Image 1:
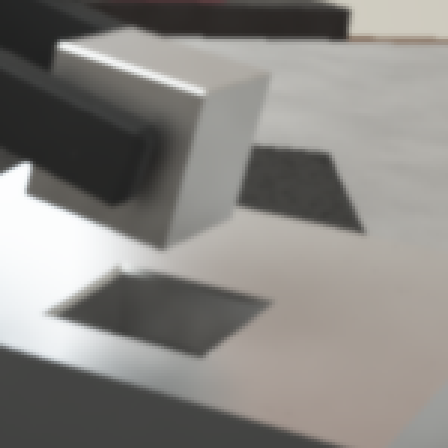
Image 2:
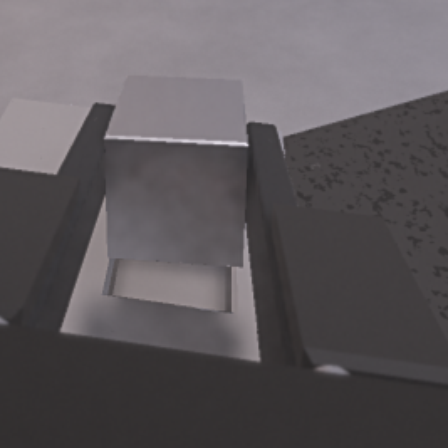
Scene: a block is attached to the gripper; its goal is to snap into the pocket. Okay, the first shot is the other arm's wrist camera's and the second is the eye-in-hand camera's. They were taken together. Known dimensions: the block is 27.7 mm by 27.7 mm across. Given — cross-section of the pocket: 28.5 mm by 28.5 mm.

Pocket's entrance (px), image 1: (158, 307)
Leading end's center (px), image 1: (128, 208)
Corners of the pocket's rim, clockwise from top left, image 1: (48, 313), (124, 265), (267, 301), (198, 355)
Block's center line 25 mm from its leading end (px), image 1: (161, 75)
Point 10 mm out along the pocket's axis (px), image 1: (162, 255)
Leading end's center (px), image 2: (179, 218)
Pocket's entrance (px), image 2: (174, 247)
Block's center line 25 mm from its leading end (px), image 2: (180, 118)
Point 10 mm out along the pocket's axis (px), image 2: (178, 217)
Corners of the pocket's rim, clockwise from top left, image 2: (127, 196), (231, 210), (232, 308), (107, 291)
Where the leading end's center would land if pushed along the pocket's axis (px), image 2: (172, 272)
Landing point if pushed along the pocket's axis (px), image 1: (122, 298)

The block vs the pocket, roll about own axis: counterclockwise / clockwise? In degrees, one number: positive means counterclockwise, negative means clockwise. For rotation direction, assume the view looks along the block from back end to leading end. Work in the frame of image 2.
0

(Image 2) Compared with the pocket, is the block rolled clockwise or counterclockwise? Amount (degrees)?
0°

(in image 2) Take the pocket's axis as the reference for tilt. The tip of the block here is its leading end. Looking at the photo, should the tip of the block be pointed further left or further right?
It should be pointed further left.

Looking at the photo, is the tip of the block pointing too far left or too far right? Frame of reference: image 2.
It's pointing too far right.

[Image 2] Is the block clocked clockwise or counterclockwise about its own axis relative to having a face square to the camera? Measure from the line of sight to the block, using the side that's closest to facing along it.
Clockwise

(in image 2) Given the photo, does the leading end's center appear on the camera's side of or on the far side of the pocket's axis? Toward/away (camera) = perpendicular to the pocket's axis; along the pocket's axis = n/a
Camera's side

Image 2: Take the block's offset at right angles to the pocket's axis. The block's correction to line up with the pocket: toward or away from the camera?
Away

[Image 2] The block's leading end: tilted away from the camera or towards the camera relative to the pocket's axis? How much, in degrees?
Towards, 8°

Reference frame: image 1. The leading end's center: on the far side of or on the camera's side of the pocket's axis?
Far side

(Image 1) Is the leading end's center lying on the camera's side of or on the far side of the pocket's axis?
Far side
